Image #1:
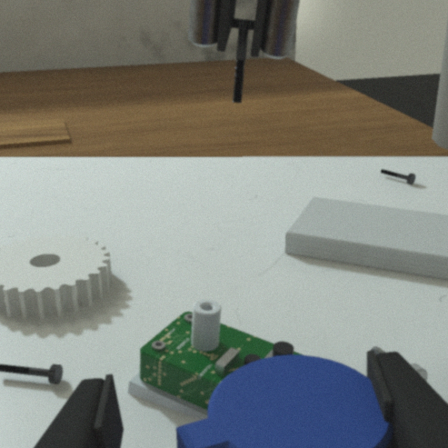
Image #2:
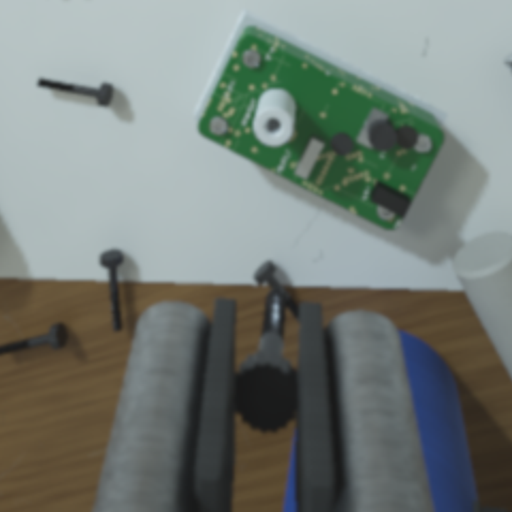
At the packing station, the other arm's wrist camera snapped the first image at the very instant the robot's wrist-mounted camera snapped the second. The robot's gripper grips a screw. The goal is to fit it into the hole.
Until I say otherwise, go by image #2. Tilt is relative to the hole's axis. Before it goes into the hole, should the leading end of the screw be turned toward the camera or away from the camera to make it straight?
toward

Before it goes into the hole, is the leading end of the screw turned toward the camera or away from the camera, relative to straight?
away

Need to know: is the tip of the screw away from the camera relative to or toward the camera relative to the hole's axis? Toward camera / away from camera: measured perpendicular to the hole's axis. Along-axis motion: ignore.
toward

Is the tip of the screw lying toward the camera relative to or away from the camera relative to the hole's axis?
toward
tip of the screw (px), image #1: (237, 102)
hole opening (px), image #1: (207, 306)
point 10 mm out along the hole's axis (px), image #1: (209, 281)
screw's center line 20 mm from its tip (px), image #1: (243, 30)
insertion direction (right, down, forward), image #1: [-0.09, 0.87, 0.49]
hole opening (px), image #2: (273, 127)
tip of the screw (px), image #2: (276, 298)
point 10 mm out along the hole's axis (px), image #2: (270, 142)
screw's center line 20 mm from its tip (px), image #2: (267, 381)
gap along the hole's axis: 71.4 mm
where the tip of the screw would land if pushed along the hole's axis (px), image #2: (292, 122)
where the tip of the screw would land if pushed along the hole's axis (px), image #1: (221, 305)

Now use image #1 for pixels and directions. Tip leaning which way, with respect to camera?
Toward the camera.
